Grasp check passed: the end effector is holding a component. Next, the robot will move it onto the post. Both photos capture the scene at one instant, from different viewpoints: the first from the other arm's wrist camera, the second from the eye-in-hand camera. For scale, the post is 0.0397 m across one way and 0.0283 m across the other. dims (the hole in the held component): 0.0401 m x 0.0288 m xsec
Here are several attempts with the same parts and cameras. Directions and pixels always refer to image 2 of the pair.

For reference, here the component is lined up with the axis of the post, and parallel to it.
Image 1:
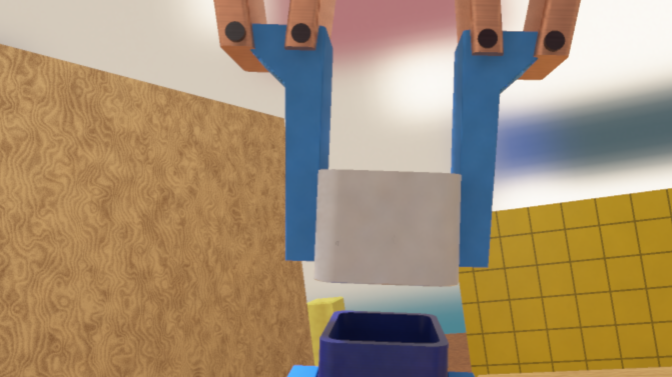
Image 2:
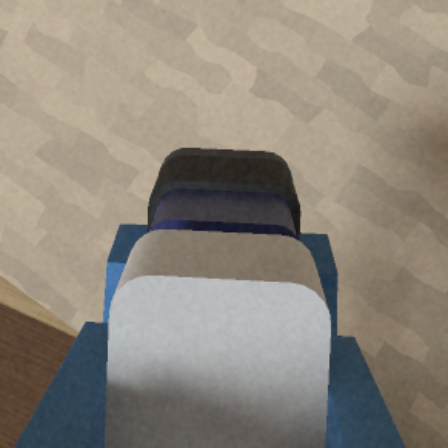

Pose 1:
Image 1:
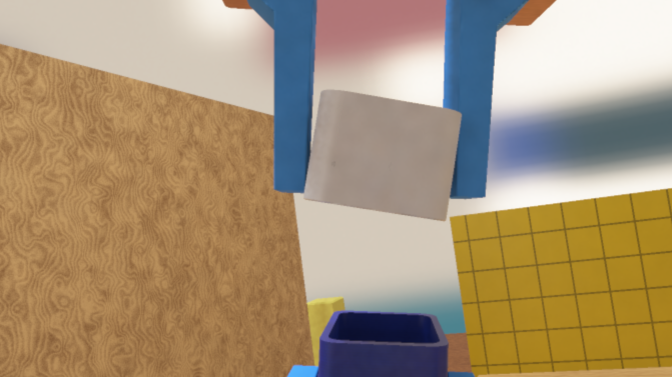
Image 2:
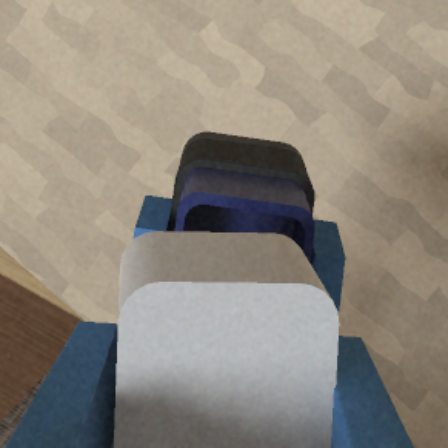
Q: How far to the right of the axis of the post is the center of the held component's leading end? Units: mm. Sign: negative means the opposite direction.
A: -4.5
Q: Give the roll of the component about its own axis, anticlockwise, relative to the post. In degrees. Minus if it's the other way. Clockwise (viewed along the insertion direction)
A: 5
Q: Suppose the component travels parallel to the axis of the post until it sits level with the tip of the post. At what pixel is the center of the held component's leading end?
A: (213, 295)
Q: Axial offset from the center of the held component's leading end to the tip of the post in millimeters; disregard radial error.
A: 28.6 mm

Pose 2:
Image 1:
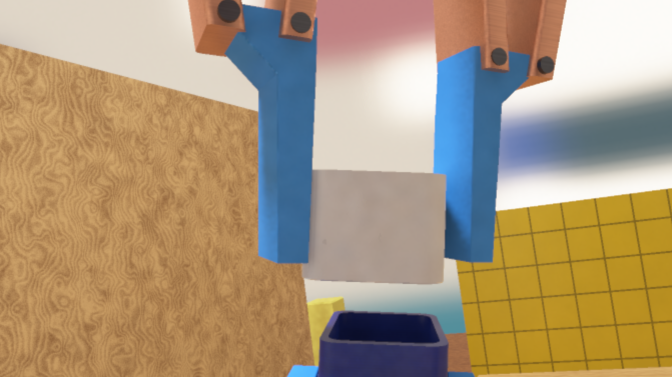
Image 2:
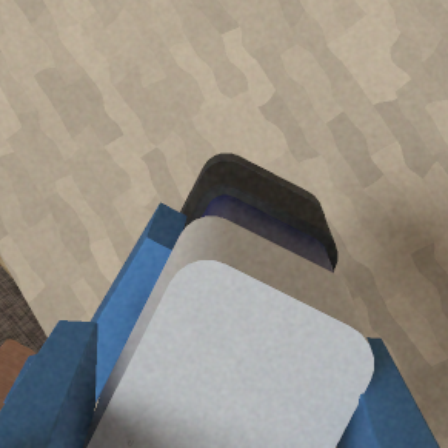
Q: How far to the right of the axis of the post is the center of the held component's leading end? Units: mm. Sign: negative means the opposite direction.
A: -1.8
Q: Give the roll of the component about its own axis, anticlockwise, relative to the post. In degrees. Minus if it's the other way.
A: 1
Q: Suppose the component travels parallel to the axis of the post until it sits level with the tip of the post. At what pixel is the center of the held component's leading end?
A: (224, 326)
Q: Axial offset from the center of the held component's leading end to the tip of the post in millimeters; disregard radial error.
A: 12.8 mm

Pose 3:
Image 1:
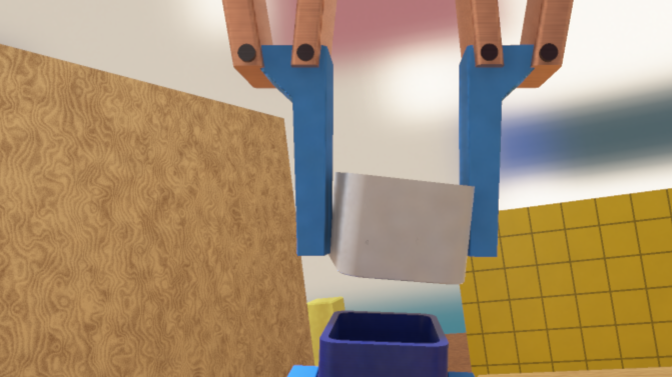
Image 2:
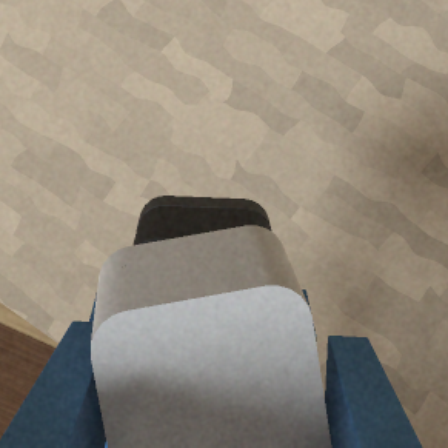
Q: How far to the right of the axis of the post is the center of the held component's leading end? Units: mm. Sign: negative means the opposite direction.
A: 1.2
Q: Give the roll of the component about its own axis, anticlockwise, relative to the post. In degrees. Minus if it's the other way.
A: 11
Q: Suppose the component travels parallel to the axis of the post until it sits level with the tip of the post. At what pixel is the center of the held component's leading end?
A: (206, 321)
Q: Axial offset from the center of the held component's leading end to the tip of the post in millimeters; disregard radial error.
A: 13.4 mm
